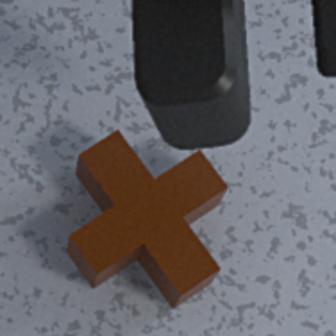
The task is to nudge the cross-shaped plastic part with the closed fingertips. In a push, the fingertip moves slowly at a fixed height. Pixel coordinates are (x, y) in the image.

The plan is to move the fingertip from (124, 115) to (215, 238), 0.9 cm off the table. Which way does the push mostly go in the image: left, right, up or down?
down

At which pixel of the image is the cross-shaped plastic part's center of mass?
(145, 220)

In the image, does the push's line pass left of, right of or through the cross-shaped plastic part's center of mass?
Right of it

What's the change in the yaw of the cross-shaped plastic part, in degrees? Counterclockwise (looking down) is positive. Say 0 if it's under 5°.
-40
